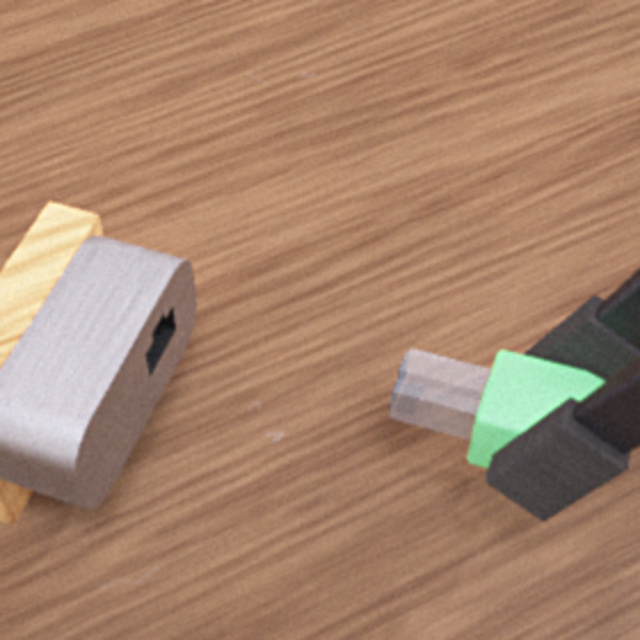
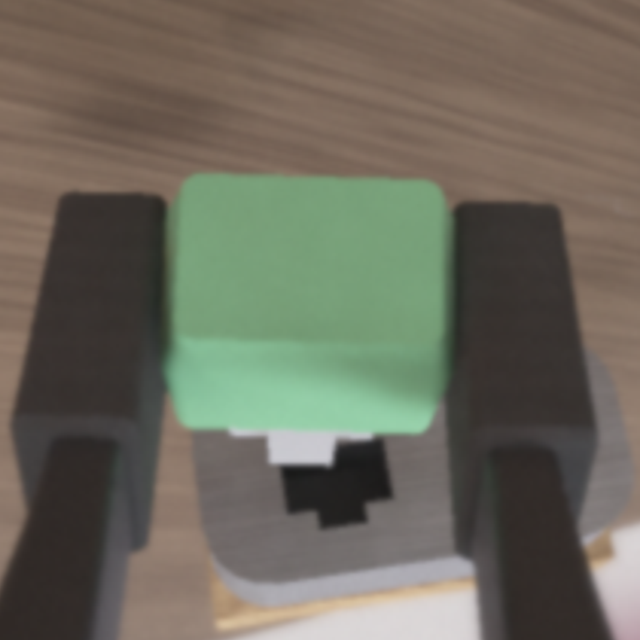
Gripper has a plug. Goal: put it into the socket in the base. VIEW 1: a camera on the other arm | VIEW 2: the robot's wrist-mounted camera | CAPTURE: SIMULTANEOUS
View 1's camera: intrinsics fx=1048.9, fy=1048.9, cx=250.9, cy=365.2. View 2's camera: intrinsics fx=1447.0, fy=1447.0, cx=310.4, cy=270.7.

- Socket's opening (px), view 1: (161, 341)
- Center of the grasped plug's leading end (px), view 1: (399, 382)
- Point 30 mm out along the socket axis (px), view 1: (312, 386)
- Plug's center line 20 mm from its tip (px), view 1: (511, 412)
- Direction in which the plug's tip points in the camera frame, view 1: [-0.93, -0.26, 0.27]
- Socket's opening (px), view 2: (335, 476)
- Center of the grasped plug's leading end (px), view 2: (301, 398)
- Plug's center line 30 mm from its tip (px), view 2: (308, 289)
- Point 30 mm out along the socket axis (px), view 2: (345, 408)
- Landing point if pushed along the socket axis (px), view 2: (298, 501)
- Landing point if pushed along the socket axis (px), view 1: (170, 315)
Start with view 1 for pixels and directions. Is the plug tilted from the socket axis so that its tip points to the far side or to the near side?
Far side
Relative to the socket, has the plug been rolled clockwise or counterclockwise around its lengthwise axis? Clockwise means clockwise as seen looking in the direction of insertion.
Clockwise
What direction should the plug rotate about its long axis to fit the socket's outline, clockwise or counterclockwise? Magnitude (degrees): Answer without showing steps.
Counterclockwise, 10 degrees
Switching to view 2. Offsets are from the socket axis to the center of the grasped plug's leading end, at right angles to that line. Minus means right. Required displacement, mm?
-4.2 mm
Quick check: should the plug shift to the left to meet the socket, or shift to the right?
It should shift to the right.
